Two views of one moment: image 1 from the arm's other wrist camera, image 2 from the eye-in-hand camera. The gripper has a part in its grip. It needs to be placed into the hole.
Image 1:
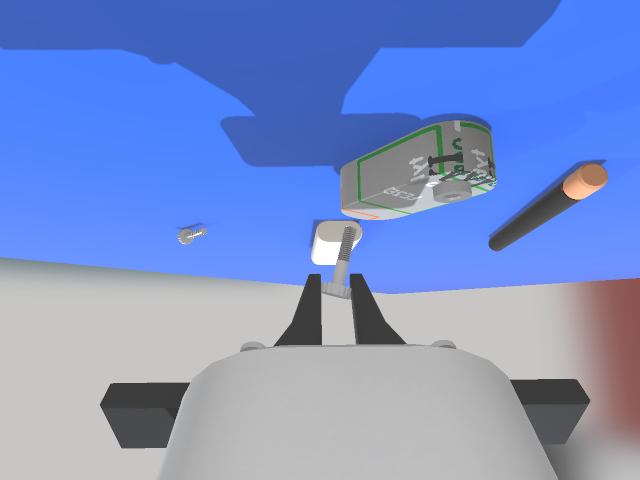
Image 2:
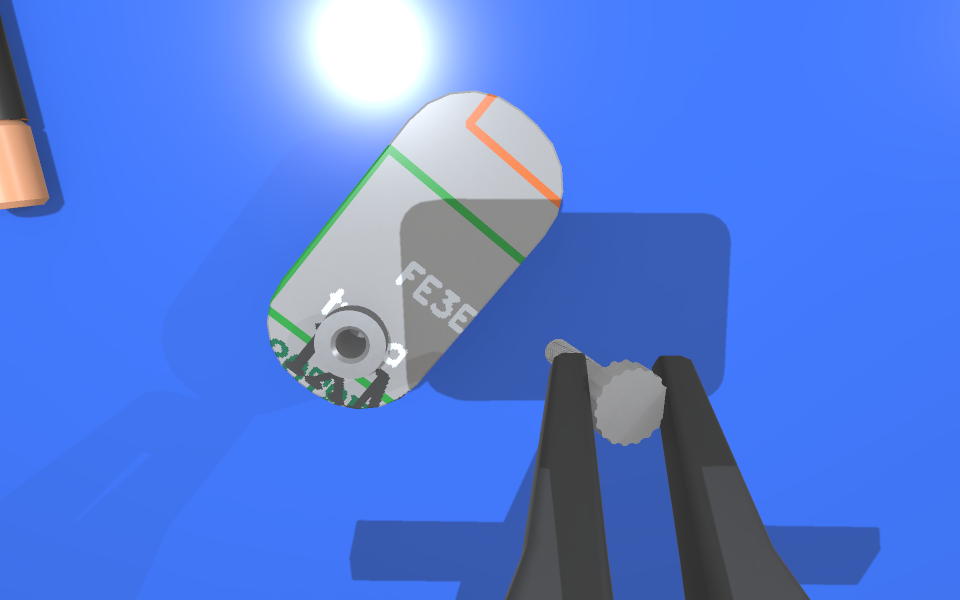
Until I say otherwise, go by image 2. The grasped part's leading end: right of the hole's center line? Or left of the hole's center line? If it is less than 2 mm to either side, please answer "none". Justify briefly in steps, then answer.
Leading end at [556, 351], hole at [350, 345]
Gap along the axis ≈ 8.9 mm
Pushed straight in, it lands at [547, 334]
Its miss has a component of 197.4 px right
Scale that way ≈ 6.21 px/mm
Offset = 197.4 / 6.21 = 31.8 mm
Answer: right

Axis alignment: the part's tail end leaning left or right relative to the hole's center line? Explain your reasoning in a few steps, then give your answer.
Leading end at [556, 351]
20 mm back along its center line: [624, 401]
If it were straight, that would be at [583, 402]
The difference has a component of 41.7 px right
At about 8.42 px/mm, that's 41.7 / 8.42 = 5.0 mm
Its tail end leans asin(5.0 / 20) = 14° that way, so its leading end points left
Answer: right

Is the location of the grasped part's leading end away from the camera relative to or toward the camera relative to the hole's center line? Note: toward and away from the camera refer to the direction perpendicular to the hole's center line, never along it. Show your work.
Image 2: leading end at [556, 351], hole at [350, 345]
Image 1: leading end at [350, 227], hole at [452, 197]
Let g be the gap along the axis, d the offset away from image 2's camera, and s the offset to the right in image 2
s ≈ 31.8 mm
In image 2 it looks -13.5 mm out along the axis: 0.33 g + 0.83 d - 0.45 s = -13.5
In image 1 it looks 6.1 mm out along the axis: 0.96 g - 0.28 d - 0.1 s = 6.1
Solving: g = 8.9 mm, d = -2.6 mm
Answer: toward
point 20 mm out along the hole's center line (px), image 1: [457, 260]
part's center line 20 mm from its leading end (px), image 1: [336, 289]
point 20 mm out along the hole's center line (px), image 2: [324, 389]
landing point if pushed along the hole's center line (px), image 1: [350, 200]

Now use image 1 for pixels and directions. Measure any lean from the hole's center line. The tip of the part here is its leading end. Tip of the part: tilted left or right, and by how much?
Right by 14°

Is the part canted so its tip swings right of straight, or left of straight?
Right
